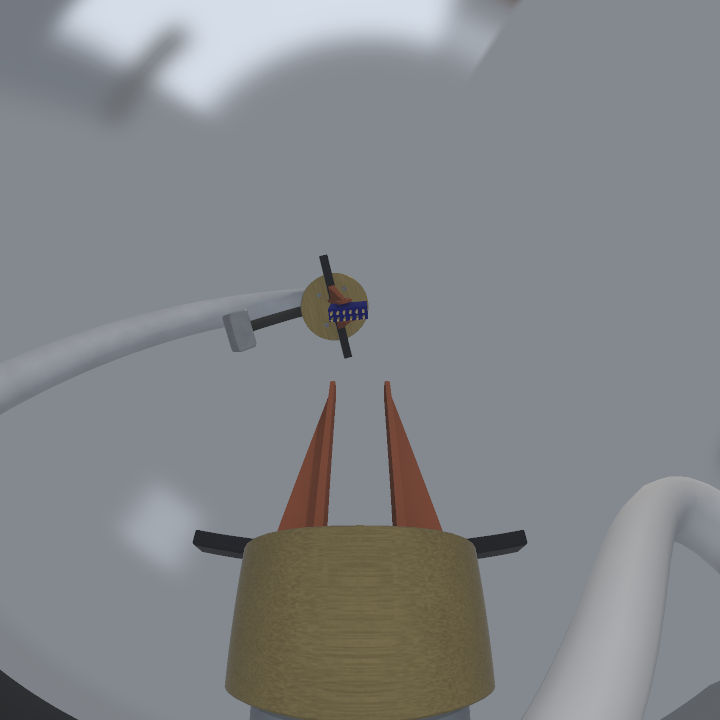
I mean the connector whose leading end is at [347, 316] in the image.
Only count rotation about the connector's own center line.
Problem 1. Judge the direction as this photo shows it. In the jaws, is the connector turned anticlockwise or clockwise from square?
Clockwise
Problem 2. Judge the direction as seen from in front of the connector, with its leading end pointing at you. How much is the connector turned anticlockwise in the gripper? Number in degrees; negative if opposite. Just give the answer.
-8
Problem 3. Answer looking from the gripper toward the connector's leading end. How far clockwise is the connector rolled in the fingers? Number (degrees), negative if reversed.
-8
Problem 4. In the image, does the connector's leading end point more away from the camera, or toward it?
Toward
